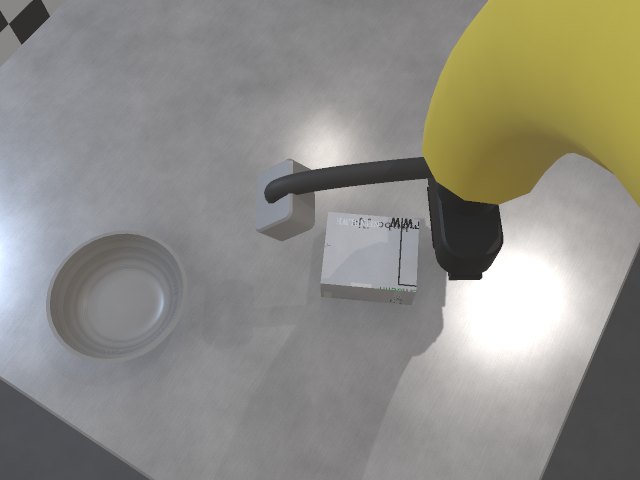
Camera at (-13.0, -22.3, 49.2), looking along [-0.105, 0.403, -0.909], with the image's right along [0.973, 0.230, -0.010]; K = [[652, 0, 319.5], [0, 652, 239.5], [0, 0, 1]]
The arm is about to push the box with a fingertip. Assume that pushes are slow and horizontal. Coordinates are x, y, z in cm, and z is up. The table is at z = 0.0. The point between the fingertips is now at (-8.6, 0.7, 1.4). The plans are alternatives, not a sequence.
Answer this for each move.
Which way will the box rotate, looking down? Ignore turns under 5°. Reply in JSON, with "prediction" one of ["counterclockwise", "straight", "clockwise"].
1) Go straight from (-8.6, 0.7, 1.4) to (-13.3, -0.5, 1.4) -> {"prediction": "counterclockwise"}
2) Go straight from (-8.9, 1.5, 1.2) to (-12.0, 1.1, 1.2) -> {"prediction": "counterclockwise"}
